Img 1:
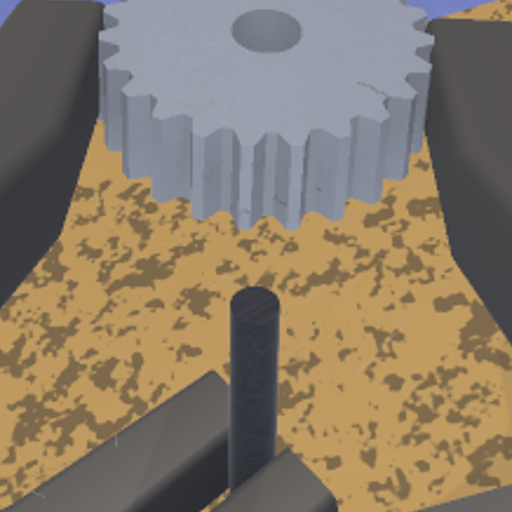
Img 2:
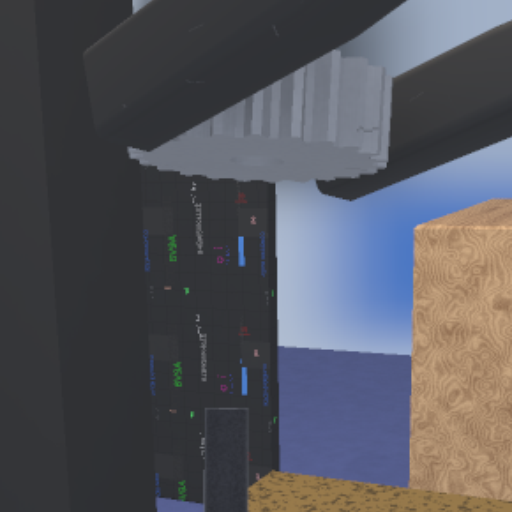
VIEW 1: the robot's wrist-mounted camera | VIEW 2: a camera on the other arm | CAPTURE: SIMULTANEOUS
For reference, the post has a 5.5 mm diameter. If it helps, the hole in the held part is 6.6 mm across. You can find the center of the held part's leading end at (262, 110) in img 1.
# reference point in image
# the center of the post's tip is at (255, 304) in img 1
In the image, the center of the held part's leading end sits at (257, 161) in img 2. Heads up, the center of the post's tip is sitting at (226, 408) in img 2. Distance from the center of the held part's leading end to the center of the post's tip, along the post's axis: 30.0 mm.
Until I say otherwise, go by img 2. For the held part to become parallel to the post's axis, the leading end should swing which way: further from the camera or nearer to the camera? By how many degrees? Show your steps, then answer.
Leading end at (257, 161)
10 mm back along its center line: (261, 76)
If it were straight, that would be at (257, 76)
The difference has a component of 0.2 px nearer to the camera
At about 2.23 px/mm, that's 0.2 / 2.23 = 0.1 mm
Its back end leans asin(0.1 / 10) = 1° that way, so its leading end points further from the camera
So: 1° nearer
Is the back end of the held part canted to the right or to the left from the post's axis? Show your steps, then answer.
Leading end at (257, 161)
10 mm back along its center line: (261, 76)
If it were straight, that would be at (257, 76)
The difference has a component of 3.9 px to the right
At about 8.34 px/mm, that's 3.9 / 8.34 = 0.5 mm
Its back end leans asin(0.5 / 10) = 3° that way, so its leading end points to the left
So: Right
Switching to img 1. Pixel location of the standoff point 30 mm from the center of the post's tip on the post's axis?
(258, 82)
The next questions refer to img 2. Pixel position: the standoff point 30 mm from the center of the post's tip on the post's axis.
(227, 164)
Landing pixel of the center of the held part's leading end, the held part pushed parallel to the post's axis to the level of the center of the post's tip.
(255, 409)
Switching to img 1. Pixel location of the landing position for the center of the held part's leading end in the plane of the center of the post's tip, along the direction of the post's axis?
(258, 335)
